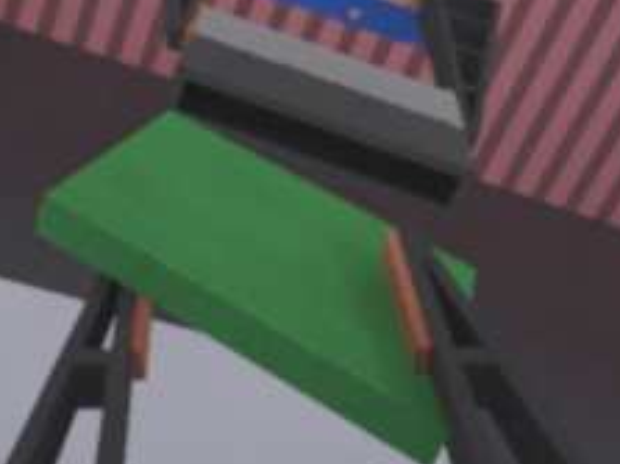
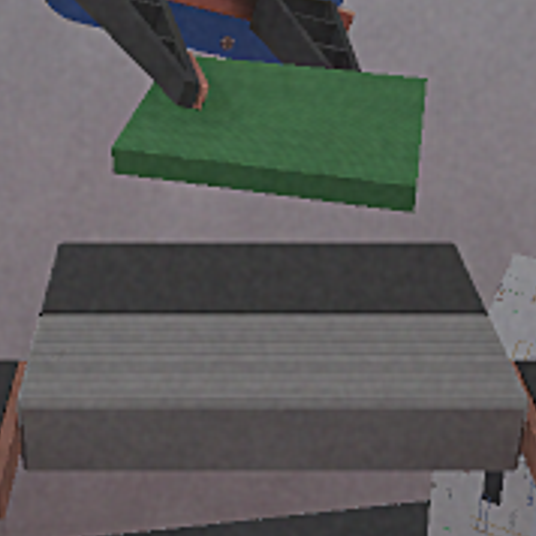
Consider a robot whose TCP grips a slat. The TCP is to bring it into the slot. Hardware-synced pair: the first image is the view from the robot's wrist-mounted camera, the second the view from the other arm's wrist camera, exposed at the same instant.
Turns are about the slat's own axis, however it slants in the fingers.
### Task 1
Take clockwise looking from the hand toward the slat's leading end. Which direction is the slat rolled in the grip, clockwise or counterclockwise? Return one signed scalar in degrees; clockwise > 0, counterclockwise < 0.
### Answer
21.2
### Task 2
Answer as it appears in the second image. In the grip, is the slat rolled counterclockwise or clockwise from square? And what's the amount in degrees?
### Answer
counterclockwise, 21.2 degrees
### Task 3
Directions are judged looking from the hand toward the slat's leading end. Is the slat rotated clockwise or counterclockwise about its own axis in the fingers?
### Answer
clockwise
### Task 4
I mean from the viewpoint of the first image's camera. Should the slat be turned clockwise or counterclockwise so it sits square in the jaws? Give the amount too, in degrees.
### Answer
counterclockwise, 21.2 degrees
